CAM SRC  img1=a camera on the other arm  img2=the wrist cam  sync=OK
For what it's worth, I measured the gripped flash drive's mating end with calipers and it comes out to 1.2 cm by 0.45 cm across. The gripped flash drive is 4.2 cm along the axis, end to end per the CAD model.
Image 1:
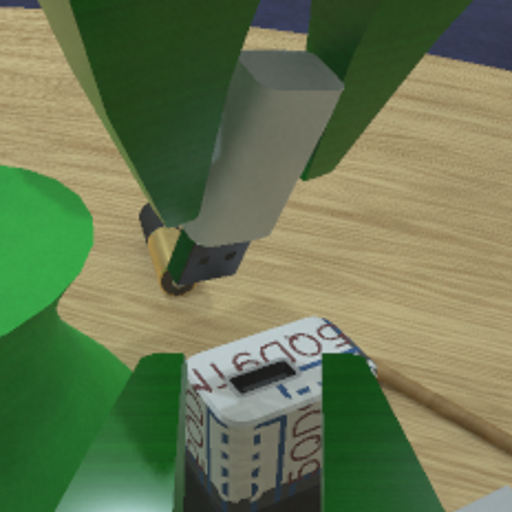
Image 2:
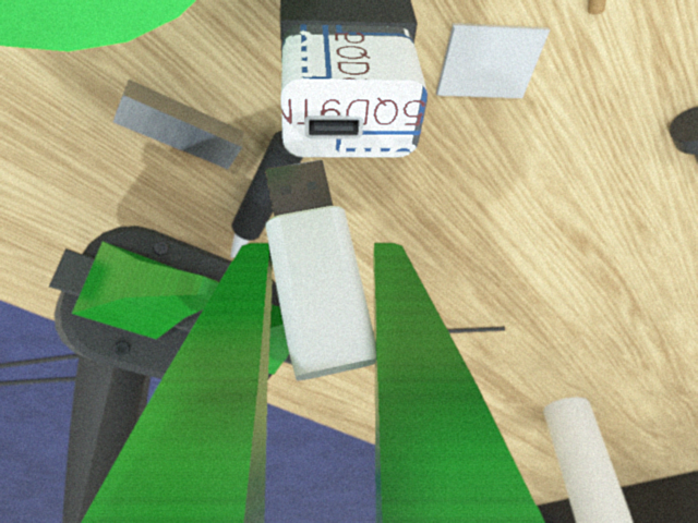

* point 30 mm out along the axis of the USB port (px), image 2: (340, 216)
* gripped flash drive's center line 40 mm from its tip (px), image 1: (285, 83)
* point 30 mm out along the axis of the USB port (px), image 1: (270, 240)
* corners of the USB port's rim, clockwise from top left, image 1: (228, 379), (284, 359), (297, 374), (240, 394)
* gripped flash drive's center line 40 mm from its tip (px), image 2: (334, 356)
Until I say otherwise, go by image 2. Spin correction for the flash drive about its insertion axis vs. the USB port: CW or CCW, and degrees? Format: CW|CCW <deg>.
CW 3.2
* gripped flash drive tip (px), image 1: (200, 271)
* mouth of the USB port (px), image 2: (333, 127)
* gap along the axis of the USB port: 22.7 mm
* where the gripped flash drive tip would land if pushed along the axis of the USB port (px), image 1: (201, 371)
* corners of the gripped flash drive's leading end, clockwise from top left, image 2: (264, 168), (322, 158), (322, 169), (267, 179)
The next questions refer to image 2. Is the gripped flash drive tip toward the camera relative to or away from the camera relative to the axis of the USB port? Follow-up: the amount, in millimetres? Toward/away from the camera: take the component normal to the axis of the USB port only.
toward, 7.2 mm
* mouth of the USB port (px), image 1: (263, 376)
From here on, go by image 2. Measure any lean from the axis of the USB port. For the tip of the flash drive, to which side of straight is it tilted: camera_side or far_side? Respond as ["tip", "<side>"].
["tip", "camera_side"]
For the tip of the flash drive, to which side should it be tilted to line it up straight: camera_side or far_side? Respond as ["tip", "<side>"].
["tip", "far_side"]
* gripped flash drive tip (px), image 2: (294, 169)
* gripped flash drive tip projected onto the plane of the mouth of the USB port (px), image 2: (294, 103)
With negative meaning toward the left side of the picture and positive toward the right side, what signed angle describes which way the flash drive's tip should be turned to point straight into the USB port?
+9.2°
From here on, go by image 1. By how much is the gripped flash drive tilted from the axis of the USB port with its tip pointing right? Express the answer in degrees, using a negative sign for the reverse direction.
-17.7
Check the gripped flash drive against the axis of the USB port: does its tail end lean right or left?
right
